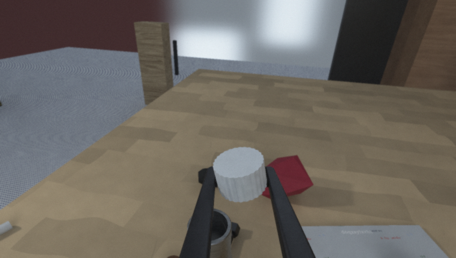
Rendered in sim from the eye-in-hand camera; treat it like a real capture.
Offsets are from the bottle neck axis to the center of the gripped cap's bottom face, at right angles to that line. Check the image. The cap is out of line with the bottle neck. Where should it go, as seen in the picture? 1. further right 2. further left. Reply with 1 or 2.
2
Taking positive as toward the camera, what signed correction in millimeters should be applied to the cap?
+25.3 mm
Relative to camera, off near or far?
Far
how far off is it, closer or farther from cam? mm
farther, 25.3 mm
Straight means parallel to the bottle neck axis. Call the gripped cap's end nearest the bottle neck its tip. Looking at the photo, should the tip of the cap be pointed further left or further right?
It should be pointed further left.
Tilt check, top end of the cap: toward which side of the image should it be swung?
Right
